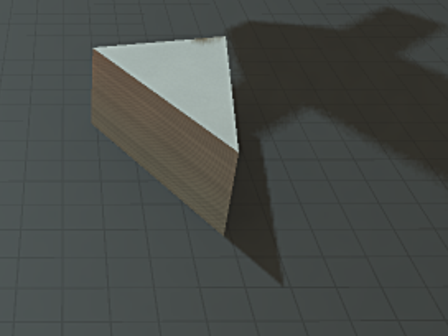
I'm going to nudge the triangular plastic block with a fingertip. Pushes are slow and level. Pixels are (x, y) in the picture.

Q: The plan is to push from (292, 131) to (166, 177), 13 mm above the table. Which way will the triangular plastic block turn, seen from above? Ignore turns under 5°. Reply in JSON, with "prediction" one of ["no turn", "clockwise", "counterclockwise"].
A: {"prediction": "clockwise"}

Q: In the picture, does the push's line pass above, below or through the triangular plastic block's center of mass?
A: Below it

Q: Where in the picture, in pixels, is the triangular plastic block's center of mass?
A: (177, 113)

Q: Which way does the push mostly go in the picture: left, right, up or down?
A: left
